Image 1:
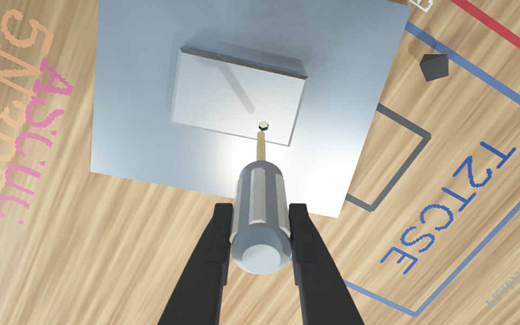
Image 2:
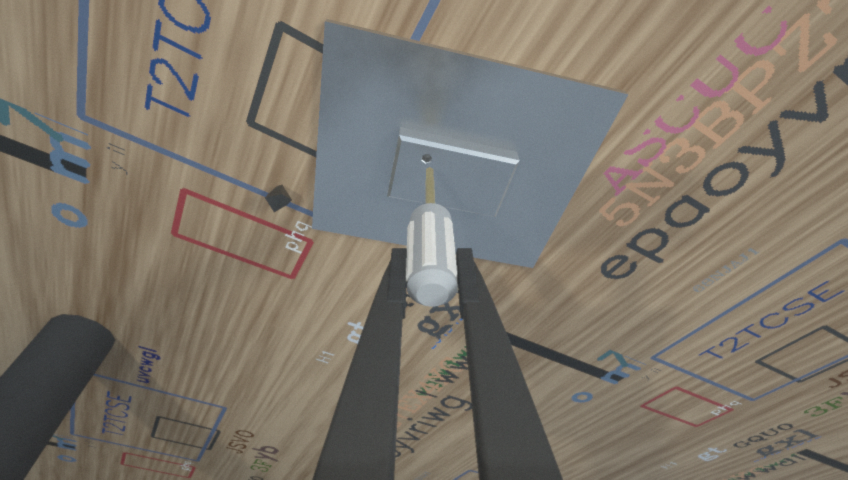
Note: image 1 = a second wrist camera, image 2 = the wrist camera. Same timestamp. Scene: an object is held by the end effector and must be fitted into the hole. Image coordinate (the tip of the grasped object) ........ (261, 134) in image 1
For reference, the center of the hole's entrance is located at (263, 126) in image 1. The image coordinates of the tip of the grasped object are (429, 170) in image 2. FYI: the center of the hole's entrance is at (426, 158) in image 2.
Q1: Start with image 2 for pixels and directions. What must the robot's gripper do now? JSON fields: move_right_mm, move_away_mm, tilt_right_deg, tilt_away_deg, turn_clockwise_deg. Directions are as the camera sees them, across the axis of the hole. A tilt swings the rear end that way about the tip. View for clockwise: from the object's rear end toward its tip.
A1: {"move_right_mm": -1.4, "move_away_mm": 0.2, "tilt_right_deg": -1, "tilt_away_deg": 4, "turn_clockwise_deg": 13}
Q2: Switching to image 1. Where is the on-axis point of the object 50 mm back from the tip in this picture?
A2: (261, 194)
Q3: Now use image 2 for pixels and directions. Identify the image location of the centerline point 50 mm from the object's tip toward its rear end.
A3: (431, 235)
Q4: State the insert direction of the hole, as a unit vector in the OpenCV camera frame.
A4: [0.02, -0.65, 0.76]
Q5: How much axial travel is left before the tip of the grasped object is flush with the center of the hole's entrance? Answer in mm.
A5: 11.3 mm
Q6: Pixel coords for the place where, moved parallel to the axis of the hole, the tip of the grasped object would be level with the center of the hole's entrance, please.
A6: (429, 158)
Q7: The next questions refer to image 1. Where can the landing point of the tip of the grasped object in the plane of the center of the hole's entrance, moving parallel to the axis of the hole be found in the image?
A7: (260, 126)
